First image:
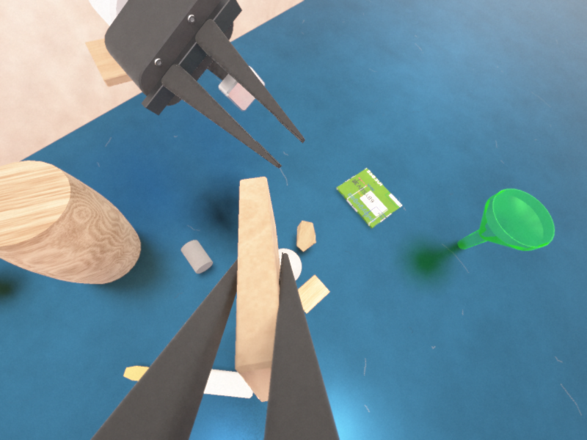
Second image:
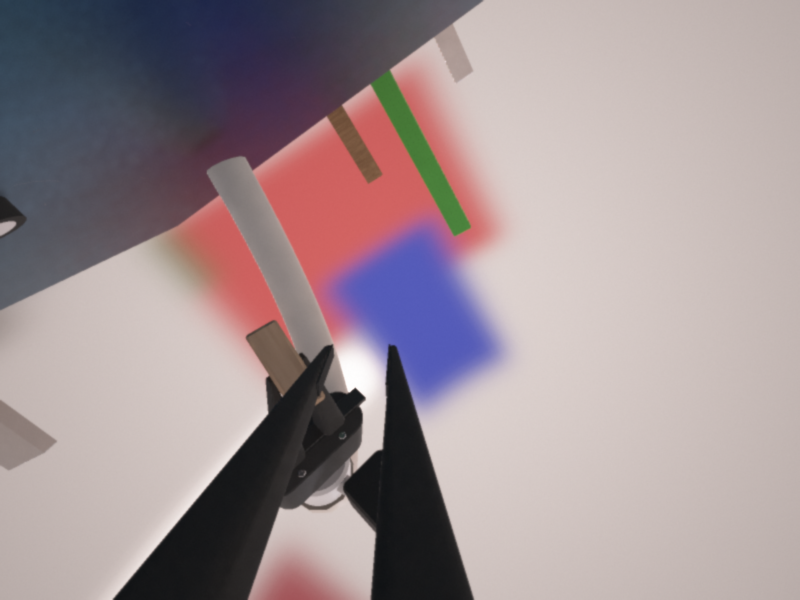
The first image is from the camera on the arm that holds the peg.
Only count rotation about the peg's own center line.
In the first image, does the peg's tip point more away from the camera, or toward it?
Away

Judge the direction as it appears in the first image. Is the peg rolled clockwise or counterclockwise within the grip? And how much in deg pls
4° counterclockwise

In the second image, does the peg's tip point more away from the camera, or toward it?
Toward

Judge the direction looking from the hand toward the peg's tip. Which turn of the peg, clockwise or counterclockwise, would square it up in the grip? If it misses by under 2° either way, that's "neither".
Clockwise
